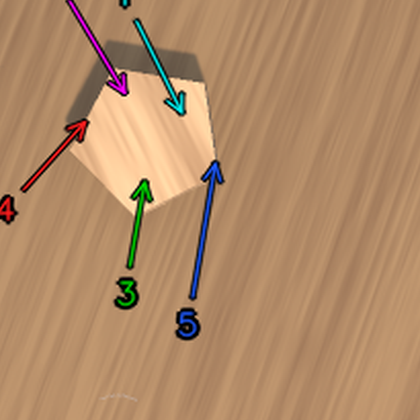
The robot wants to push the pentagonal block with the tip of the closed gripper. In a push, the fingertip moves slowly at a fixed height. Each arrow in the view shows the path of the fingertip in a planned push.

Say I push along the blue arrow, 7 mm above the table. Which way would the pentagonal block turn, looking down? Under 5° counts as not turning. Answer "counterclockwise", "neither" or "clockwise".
counterclockwise
